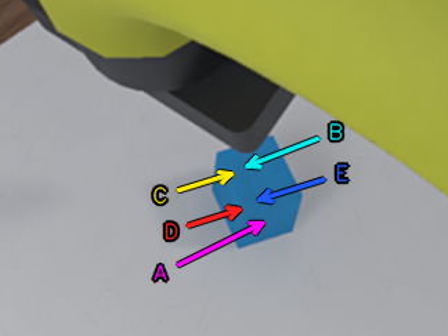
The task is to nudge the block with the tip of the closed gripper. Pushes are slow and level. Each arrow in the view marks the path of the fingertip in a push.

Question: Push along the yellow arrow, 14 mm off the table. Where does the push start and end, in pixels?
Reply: From (178, 190) to (231, 174)

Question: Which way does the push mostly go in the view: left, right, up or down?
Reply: right

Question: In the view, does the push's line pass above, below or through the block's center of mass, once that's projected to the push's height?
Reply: Above it

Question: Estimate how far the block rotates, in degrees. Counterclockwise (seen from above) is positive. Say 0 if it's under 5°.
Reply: -22
